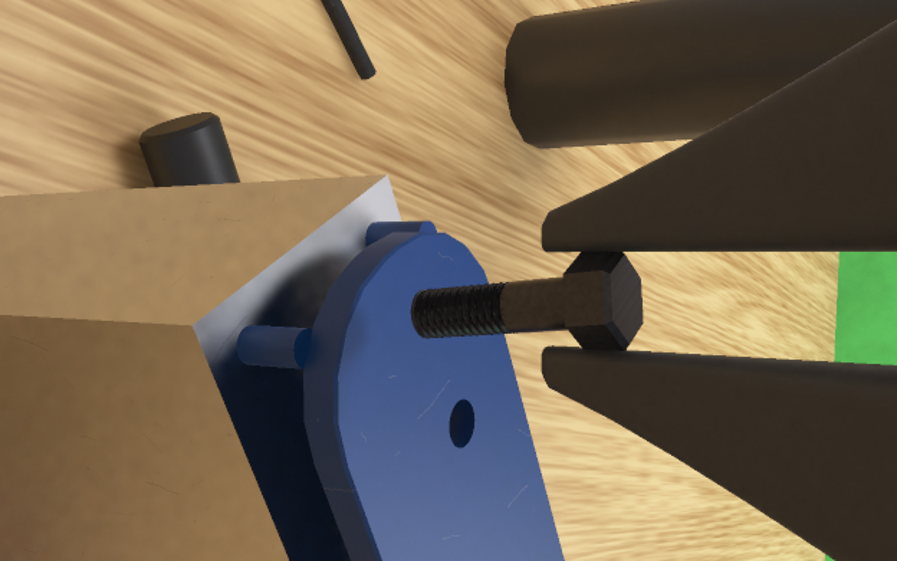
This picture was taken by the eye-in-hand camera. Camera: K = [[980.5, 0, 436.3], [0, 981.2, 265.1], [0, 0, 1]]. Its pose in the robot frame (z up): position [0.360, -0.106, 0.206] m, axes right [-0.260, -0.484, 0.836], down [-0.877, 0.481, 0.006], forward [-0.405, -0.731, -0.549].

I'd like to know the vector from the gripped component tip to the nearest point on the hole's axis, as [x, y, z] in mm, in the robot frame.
[-25.4, -11.5, 0.0]

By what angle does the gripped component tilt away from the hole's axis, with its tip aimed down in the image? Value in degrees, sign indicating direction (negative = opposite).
5.3

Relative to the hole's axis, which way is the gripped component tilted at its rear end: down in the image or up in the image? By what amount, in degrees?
up, 5.3°

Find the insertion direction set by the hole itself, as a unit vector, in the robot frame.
[0.00, 0.00, -1.00]

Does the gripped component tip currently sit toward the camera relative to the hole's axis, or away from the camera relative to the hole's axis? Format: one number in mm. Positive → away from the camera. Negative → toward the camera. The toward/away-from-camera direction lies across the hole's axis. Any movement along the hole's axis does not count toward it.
-24.4

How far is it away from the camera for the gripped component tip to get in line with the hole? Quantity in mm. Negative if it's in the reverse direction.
24.4

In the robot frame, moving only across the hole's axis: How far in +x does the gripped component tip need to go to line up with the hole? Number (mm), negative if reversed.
-25.4

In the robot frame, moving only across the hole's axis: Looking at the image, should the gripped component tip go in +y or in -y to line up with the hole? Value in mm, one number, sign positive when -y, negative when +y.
11.5
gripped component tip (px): [423, 313]
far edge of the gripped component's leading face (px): [437, 316]
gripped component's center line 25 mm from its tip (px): [622, 299]
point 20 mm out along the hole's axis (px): [592, 438]
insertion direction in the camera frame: [-0.84, -0.01, 0.55]
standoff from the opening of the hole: 8.5 mm
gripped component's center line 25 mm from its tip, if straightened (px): [623, 321]
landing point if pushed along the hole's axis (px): [366, 311]
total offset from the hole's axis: 27.9 mm
